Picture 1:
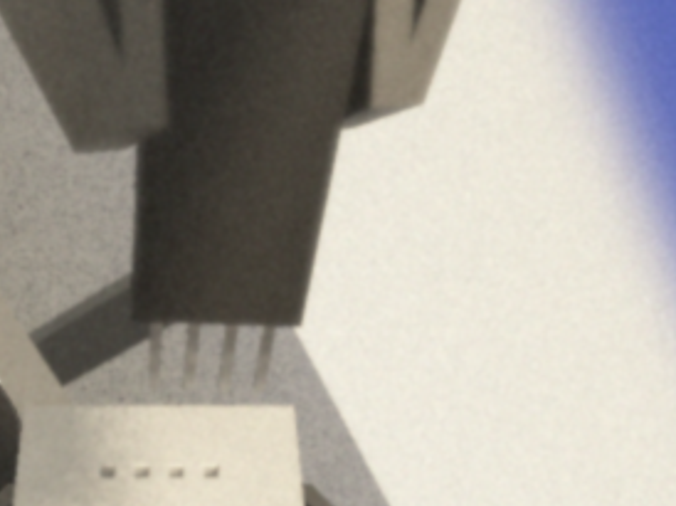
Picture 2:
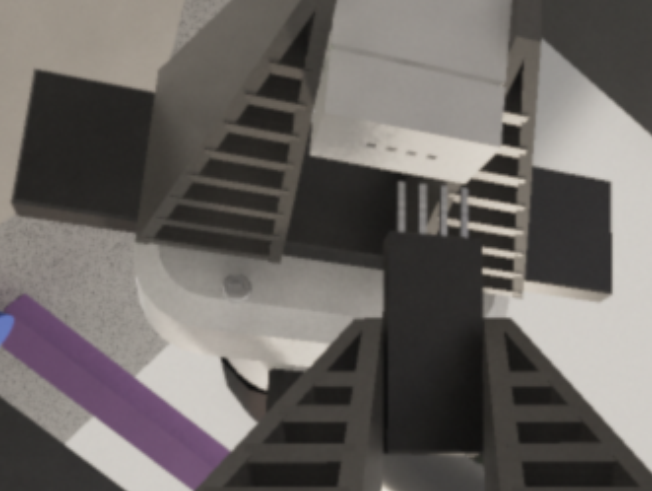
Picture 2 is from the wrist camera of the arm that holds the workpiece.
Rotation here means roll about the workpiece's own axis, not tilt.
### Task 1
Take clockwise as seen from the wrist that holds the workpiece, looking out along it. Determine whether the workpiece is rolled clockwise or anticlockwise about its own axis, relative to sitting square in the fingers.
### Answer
clockwise
